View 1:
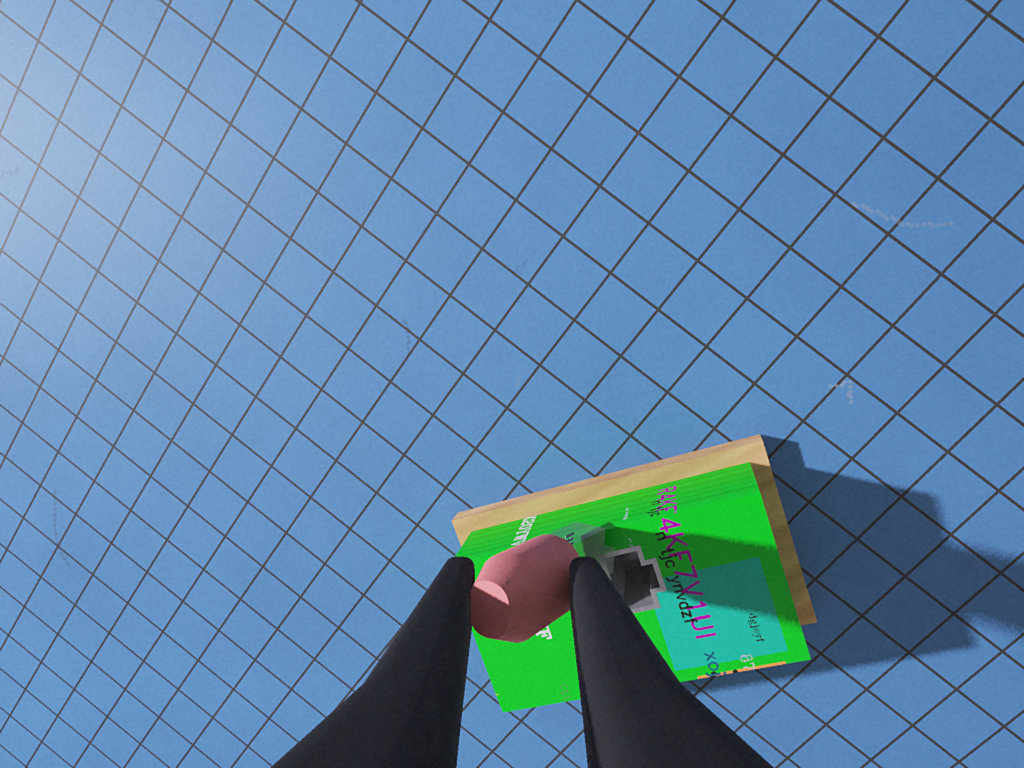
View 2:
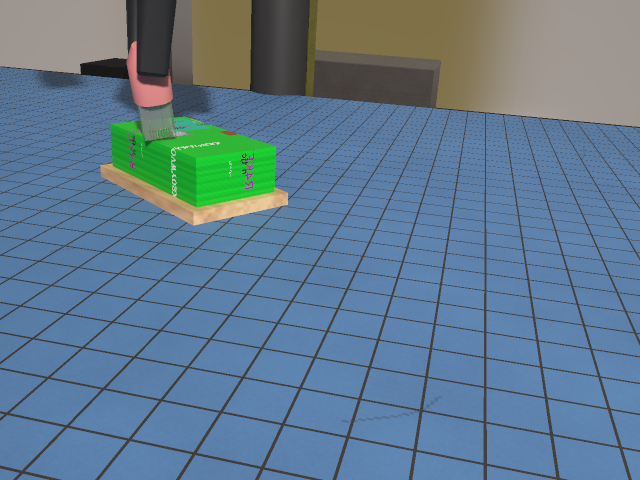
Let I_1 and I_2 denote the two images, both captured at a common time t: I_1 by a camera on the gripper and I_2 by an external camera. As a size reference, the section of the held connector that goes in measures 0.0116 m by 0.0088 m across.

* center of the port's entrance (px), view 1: (629,581)
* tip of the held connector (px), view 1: (588,553)
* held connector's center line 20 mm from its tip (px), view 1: (539,580)
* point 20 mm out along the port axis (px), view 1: (622,637)
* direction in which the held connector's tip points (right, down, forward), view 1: [0.51, -0.02, 0.86]
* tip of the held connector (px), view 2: (159,134)
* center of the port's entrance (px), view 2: (171,134)
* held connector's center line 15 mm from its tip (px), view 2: (153,99)
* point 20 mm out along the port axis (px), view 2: (170,82)
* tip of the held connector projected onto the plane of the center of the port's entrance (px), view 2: (159,139)
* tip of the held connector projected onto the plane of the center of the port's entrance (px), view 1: (589,548)

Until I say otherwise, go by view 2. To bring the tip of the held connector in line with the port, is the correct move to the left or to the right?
right

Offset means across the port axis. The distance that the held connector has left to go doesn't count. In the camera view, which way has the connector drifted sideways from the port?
To the left

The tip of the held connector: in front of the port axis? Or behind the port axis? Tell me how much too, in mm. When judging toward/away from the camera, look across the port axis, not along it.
9.0 mm in front

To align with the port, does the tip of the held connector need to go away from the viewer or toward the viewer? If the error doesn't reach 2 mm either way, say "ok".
away

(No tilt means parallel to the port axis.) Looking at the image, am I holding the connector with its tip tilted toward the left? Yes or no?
No

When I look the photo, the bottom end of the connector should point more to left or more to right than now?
left

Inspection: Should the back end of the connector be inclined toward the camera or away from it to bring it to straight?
The back end should be inclined 20° away from the camera.

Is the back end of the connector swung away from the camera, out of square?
No

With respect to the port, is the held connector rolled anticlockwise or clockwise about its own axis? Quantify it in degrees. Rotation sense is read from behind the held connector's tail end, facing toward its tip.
20° clockwise

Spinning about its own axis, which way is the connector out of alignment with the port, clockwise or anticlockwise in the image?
It's out clockwise.

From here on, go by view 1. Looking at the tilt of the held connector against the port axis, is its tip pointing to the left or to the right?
right

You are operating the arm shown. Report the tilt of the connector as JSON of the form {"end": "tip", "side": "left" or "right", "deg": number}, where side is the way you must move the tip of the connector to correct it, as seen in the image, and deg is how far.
{"end": "tip", "side": "left", "deg": 20}
